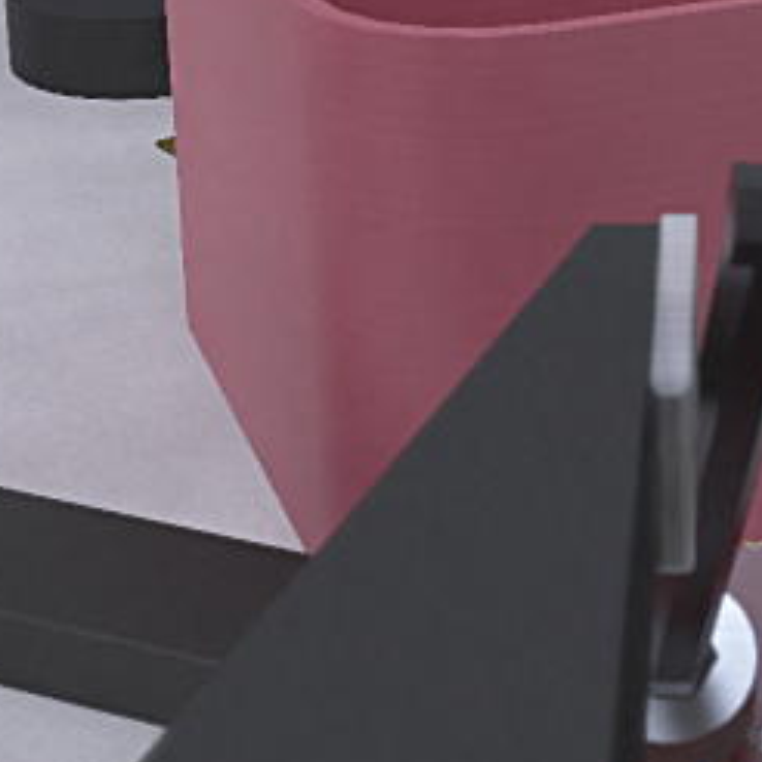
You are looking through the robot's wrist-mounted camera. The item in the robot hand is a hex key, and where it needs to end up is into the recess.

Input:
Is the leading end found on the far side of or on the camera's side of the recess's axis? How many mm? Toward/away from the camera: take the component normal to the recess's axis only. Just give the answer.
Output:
Far side, 0.1 mm
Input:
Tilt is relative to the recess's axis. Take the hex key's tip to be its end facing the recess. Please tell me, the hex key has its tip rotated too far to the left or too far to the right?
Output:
Too far to the left.
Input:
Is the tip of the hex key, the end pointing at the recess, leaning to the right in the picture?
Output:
No
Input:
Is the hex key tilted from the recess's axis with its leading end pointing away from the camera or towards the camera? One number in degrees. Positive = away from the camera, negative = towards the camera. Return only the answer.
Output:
1
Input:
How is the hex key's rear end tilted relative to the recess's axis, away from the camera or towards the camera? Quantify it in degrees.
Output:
Towards, 1°
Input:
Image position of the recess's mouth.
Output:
(669, 655)
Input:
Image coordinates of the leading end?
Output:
(670, 652)
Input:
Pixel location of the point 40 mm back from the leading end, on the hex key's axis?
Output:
(745, 358)
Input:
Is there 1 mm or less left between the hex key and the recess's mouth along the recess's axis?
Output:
Yes
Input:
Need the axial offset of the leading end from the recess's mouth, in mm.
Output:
0.4 mm
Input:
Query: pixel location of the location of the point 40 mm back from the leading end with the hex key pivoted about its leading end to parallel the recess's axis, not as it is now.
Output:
(648, 353)
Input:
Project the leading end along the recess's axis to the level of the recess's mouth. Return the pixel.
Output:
(671, 654)
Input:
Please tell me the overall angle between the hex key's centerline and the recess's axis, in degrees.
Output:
7°
